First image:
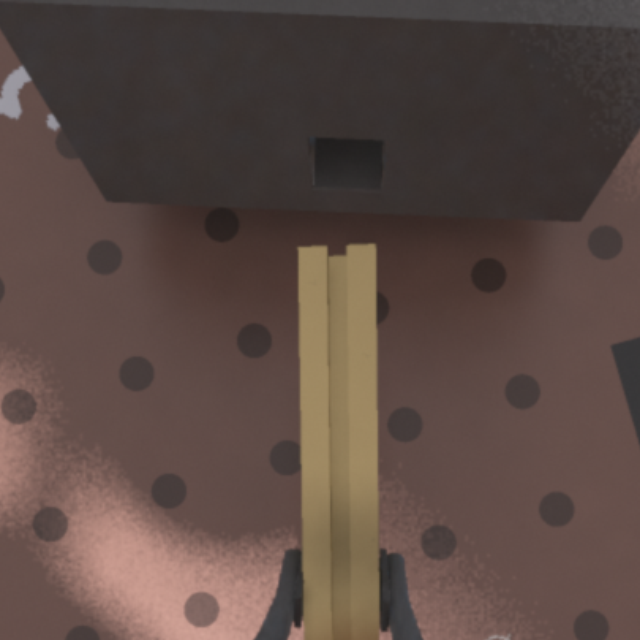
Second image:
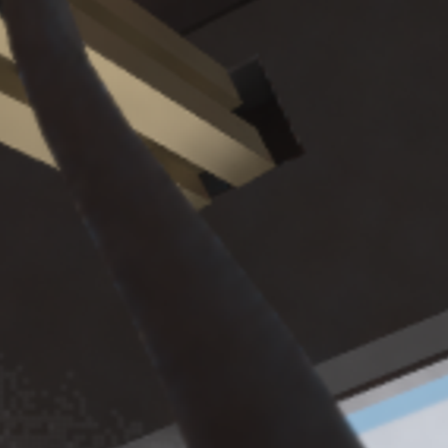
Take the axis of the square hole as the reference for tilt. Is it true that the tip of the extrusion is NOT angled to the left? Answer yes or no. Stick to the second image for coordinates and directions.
yes
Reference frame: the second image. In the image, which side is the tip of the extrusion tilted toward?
Right
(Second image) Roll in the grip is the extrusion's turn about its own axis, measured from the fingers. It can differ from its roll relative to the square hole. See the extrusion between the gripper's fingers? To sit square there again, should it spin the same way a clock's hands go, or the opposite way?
It should spin the same way as a clock's hands, by 3°.
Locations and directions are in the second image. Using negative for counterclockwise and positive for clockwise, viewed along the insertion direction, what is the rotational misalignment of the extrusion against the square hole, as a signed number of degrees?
-3°
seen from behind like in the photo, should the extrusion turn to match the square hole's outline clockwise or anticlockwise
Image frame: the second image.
clockwise
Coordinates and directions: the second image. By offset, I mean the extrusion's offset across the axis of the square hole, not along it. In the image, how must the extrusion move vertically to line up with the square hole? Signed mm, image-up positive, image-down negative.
+9 mm
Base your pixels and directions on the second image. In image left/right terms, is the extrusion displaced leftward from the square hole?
No
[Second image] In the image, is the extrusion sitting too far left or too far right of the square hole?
Right
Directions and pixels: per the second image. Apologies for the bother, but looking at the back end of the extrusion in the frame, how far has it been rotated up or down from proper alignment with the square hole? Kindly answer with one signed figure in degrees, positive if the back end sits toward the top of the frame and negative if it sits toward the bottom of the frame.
+2°
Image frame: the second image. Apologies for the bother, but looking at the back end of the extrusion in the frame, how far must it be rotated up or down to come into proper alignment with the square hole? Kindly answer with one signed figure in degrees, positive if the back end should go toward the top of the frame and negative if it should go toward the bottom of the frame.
-2°
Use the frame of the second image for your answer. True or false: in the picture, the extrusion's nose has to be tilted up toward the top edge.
True
